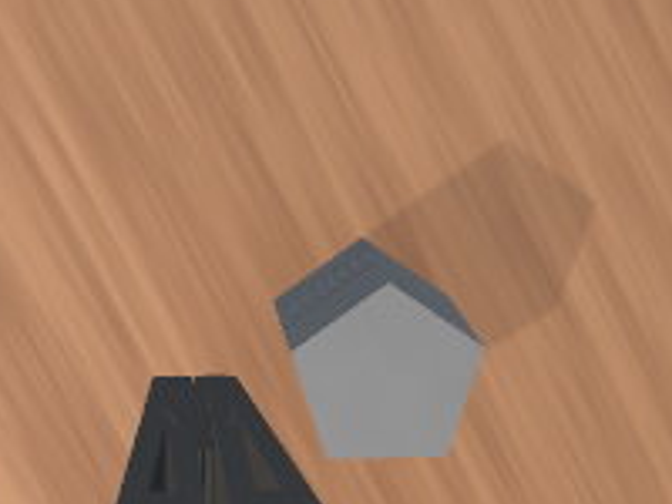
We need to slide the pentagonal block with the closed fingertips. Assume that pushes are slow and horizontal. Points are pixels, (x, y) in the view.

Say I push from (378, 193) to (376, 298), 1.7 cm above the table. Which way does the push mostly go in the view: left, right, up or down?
down

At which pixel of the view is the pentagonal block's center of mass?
(373, 351)

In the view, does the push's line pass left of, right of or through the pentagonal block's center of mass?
Through it

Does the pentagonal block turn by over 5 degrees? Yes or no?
No
